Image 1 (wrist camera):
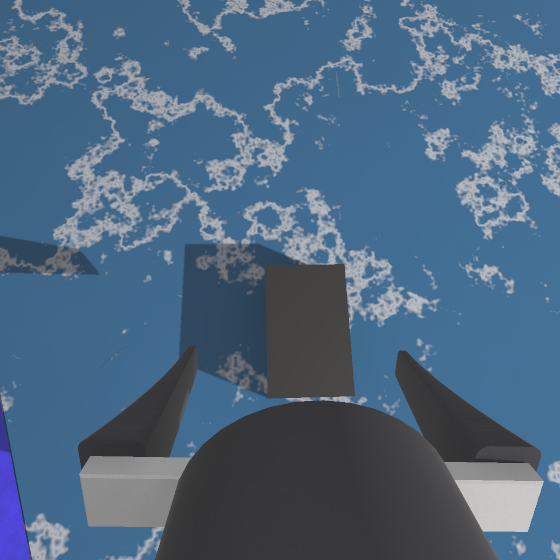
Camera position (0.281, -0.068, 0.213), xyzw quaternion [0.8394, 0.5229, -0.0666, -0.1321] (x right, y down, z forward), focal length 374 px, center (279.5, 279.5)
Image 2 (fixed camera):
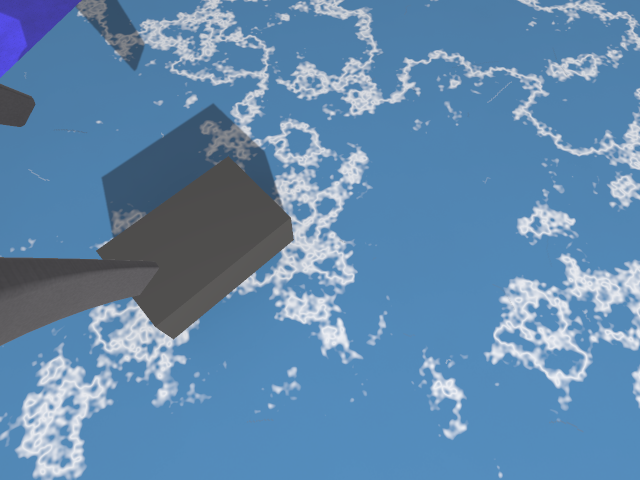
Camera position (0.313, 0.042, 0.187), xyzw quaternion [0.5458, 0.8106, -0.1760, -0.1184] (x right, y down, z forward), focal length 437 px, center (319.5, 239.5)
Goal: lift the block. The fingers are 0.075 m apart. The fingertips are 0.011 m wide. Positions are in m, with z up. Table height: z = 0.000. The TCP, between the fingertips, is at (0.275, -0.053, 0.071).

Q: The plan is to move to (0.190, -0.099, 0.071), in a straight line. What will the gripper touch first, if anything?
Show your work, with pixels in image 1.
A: Path of the gripper's tip: (297, 360) to (104, 222)
Height above the table: 0.071 m to 0.071 m
Nothing is in the way.
Answer: Nothing
